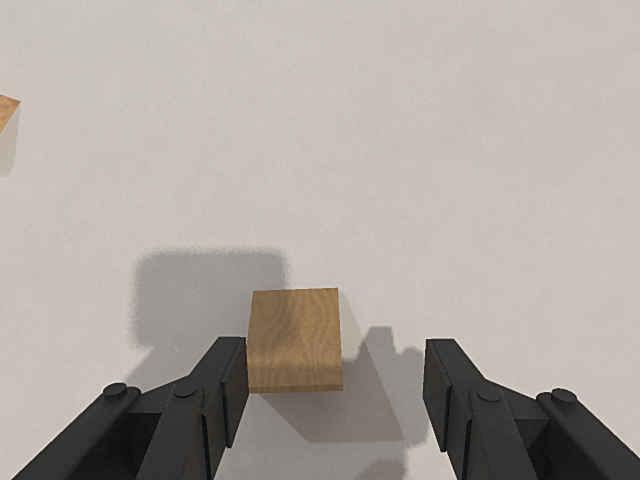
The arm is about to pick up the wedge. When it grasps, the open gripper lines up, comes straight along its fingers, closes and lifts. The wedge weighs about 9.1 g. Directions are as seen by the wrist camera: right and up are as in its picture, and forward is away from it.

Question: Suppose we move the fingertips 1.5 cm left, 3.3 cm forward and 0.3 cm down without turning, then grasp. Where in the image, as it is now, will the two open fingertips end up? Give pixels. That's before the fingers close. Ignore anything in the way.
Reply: (223, 347) and (360, 348)

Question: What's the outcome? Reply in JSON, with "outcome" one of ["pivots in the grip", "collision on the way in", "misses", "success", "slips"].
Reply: {"outcome": "success"}
